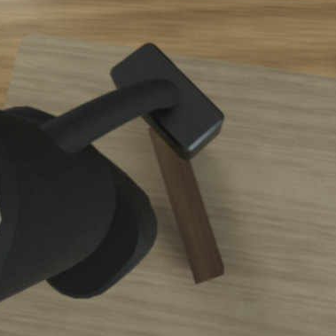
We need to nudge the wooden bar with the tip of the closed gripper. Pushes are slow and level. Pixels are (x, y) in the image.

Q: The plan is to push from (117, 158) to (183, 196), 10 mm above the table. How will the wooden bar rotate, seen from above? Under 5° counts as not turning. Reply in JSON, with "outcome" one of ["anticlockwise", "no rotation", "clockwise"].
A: {"outcome": "clockwise"}
